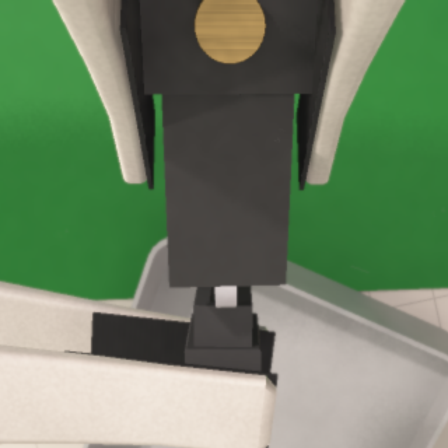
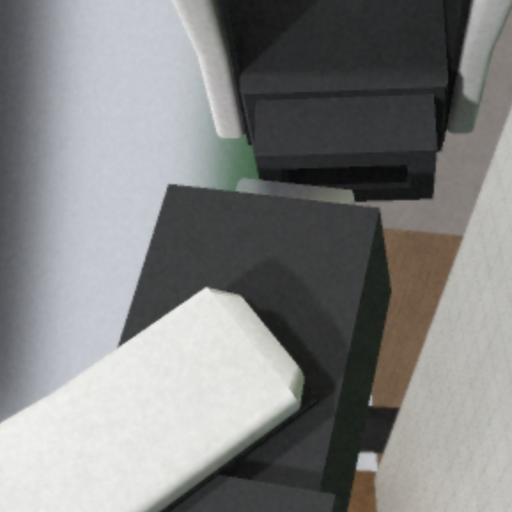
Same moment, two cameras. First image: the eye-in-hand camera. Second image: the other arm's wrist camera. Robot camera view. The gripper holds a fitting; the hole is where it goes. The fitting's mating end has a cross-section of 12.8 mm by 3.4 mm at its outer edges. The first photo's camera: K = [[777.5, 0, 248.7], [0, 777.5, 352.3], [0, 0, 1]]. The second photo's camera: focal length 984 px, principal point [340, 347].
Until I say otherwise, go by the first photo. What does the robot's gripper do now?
Tilt the fitting's tail end 12.1° further from the camera, pivoting on its tip. Turn it 4.1° clockwise, as seen from its tail end. Shift the fitting 5.3 mm further from the camera. Then guide it straight in.
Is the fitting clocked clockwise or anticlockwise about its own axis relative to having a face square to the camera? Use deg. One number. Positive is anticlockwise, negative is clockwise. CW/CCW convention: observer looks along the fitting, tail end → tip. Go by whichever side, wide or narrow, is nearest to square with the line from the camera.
3.3
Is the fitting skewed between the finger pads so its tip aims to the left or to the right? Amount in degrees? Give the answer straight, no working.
0.0°
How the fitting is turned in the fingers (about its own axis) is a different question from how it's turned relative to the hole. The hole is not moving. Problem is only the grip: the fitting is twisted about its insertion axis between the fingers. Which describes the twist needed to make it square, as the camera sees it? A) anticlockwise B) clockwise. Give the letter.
B
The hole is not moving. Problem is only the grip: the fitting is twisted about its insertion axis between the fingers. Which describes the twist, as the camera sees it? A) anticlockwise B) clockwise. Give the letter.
A
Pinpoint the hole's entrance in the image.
[223, 290]
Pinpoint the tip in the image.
[223, 290]
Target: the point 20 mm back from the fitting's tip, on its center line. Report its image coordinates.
[223, 175]
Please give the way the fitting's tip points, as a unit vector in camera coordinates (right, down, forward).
[-0.02, 0.85, 0.52]
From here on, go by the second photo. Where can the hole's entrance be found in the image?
[347, 178]
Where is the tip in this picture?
[298, 192]
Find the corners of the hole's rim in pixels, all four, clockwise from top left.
[285, 171], [407, 167], [406, 185], [288, 189]
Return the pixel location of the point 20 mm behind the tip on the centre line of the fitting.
[256, 359]
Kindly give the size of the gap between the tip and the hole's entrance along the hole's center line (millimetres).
1.4
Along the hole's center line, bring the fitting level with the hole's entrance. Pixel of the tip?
[298, 180]
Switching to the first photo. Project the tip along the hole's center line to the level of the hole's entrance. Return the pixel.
[223, 298]
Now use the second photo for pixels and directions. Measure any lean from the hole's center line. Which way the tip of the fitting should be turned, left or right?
It should be turned to the left.
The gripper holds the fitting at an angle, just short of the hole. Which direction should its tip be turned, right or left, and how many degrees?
Left, 12.1 degrees
